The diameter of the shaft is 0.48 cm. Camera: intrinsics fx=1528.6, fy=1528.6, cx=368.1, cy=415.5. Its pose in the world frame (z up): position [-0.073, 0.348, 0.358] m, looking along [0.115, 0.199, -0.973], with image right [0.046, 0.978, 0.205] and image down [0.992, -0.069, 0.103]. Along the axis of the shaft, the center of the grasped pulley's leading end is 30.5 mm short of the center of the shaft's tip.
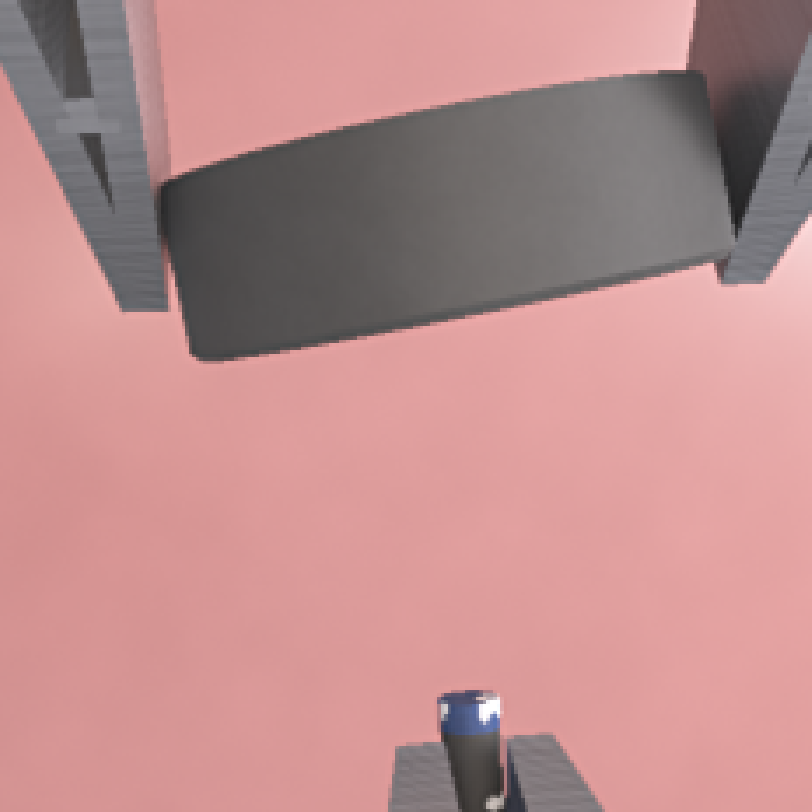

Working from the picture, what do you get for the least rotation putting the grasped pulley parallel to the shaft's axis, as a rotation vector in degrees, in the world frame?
[1, -1, -8]

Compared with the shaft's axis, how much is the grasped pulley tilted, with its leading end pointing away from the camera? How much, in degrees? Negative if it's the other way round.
3

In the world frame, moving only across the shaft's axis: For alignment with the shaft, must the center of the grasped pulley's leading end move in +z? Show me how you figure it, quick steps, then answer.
Move right ≈ -1.2 mm, along [-0.02, 0.97, 0.26]
Move away from the camera ≈ -2.6 mm, along [0.07, 0.26, -0.96]
z: -1.2 × 0.26 + -2.6 × -0.96 = 2.2 mm
So: yes

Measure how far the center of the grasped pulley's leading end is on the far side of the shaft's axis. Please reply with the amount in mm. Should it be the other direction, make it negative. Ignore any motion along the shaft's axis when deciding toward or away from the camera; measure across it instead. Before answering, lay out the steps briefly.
Leading end at (461,309), shaft at (468,697)
Gap along the axis ≈ 30.5 mm
Pushed straight on, it lands at (483,688)
Its miss has a component of 7.6 px away from the camera
Scale that way ≈ 2.93 px/mm
Offset = 7.6 / 2.93 = 2.6 mm
So: 2.6

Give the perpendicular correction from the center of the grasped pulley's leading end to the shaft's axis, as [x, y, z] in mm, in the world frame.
[-0.2, -1.8, 2.2]
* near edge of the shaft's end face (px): (468,704)
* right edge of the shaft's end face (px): (499,695)
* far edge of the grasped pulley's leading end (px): (458,302)
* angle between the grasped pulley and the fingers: 46°
